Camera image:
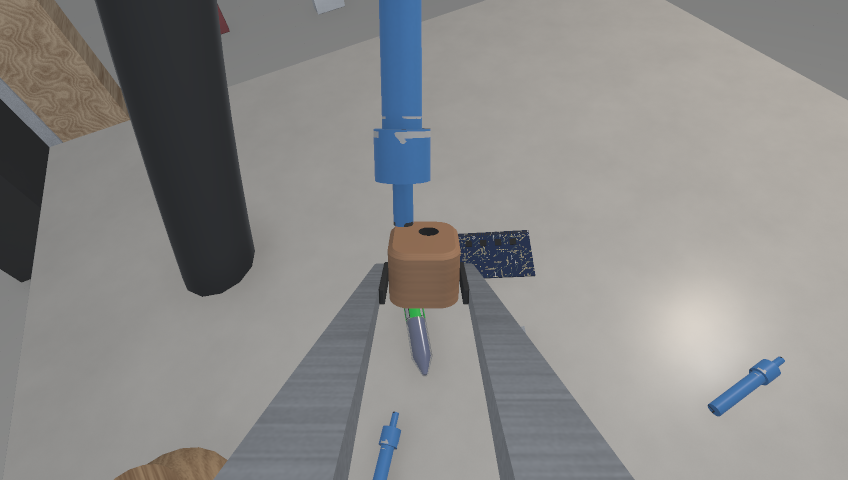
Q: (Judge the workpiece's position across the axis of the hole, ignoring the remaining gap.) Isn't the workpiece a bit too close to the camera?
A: Yes

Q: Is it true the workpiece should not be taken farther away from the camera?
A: No

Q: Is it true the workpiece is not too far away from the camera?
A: Yes

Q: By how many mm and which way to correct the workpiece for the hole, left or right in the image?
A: 6.8 mm right

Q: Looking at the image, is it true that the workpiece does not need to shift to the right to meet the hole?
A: No

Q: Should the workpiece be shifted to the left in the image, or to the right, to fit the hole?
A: It should be shifted to the right.

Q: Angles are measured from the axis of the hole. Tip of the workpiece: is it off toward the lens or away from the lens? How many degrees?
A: Toward the lens, 10°

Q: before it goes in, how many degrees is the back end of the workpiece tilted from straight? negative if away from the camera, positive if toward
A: -10°

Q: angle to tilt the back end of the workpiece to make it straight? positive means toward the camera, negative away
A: +10°
